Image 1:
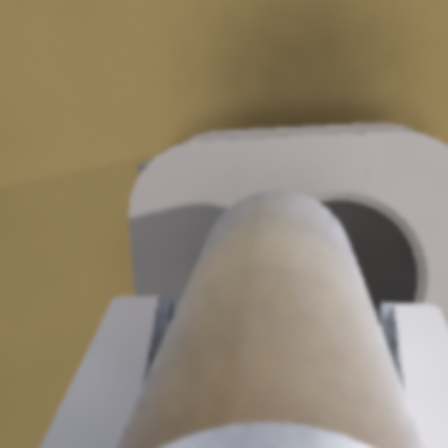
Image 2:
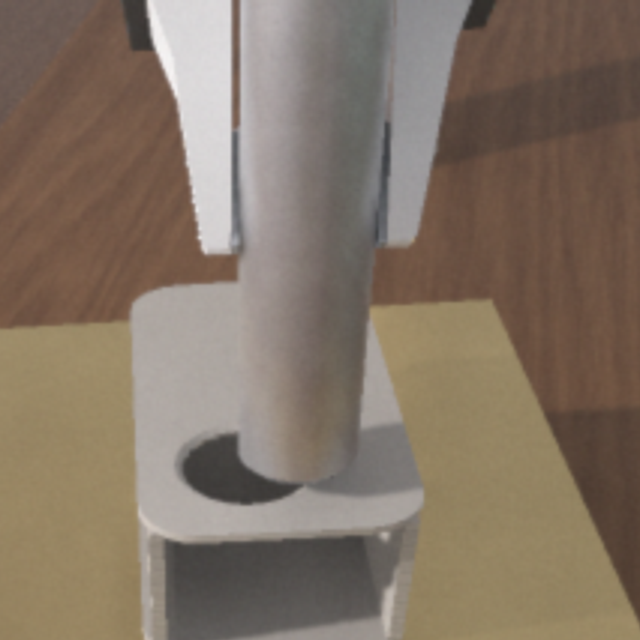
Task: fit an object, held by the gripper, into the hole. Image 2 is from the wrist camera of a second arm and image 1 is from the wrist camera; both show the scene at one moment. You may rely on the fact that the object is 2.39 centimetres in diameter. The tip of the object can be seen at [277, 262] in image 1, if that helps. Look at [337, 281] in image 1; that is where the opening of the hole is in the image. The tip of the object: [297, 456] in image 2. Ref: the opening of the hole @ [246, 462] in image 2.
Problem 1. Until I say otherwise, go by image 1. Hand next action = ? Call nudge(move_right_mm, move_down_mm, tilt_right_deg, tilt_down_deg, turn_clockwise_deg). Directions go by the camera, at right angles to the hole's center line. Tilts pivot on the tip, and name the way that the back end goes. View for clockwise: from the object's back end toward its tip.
nudge(10.0, 4.0, -1, -1, 0)
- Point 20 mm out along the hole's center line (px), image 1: [342, 308]
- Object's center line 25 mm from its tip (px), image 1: [276, 298]
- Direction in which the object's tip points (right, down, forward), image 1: [0.01, -0.26, 0.97]
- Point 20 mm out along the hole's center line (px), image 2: [249, 377]
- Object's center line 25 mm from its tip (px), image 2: [302, 343]
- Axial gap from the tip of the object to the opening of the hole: 3.9 mm
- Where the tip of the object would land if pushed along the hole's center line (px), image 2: [296, 472]
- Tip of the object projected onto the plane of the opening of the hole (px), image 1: [278, 257]
